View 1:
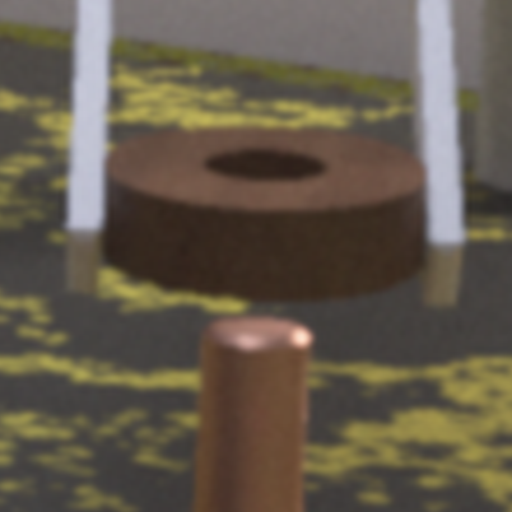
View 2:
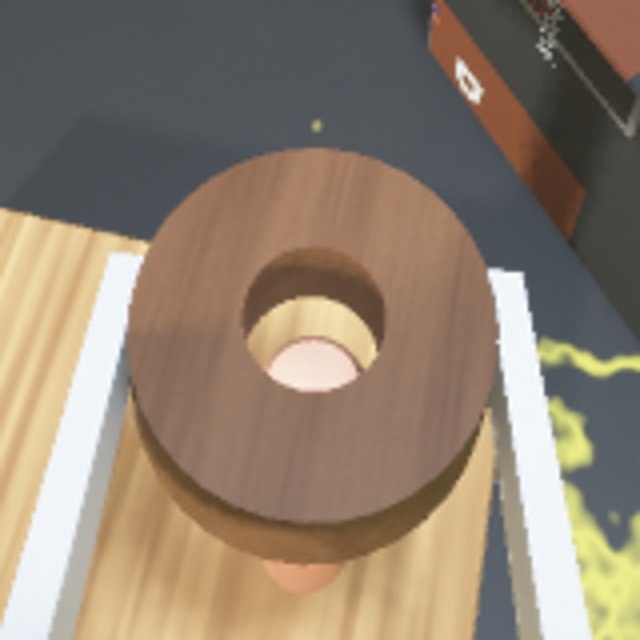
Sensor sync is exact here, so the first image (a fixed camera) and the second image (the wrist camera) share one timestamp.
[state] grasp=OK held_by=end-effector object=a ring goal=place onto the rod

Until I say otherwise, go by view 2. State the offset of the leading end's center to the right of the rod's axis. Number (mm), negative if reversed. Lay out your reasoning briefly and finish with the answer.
Leading end at (310, 364), rod at (312, 391)
Gap along the axis ≈ 7.9 mm
Pushed straight on, it lands at (309, 391)
Its miss has a component of 3.3 px left
Scale that way ≈ 9.54 px/mm
Offset = 3.3 / 9.54 = 0.3 mm
Answer: -0.3
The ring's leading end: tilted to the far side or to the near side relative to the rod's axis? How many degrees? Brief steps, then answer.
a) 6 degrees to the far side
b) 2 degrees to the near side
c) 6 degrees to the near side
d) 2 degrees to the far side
If it were straight, the ring would be seen about 18° from end-on
It's seen about 24° from end-on
Its top leans 24 - 18 = 6° to the far side, so its leading end points to the near side
Answer: c
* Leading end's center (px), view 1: (262, 256)
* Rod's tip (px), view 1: (256, 327)
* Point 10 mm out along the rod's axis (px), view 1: (260, 238)
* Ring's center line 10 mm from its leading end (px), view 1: (265, 168)
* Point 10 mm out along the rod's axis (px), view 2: (314, 357)
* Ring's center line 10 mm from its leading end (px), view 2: (314, 317)
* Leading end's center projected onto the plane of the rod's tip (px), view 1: (259, 327)
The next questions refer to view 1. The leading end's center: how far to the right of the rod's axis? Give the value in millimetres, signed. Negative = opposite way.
0.3
